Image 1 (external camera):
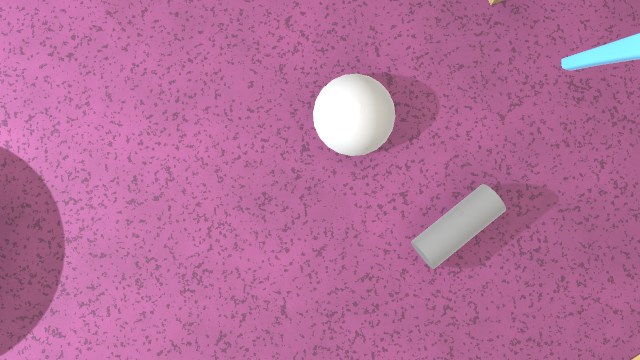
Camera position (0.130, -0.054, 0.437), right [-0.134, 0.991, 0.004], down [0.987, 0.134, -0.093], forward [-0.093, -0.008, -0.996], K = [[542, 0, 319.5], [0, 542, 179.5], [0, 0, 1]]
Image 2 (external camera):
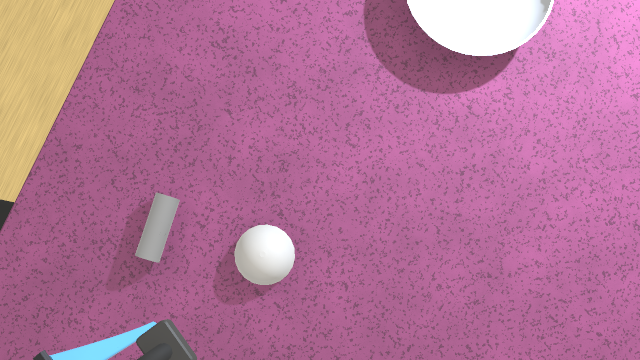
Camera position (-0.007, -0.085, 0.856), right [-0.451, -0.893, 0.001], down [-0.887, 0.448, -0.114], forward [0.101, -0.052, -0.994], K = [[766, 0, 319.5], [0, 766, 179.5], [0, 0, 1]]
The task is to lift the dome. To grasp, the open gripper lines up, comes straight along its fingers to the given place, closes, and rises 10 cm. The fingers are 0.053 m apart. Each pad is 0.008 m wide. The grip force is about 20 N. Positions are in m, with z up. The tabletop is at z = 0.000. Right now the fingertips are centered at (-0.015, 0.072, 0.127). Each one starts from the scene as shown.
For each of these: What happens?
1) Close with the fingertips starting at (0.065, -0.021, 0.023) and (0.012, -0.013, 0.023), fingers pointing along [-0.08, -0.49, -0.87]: It slips out as the fingers close.
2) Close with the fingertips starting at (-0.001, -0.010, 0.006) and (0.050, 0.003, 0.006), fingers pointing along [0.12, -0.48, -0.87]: The fingers miss it, and close on air.
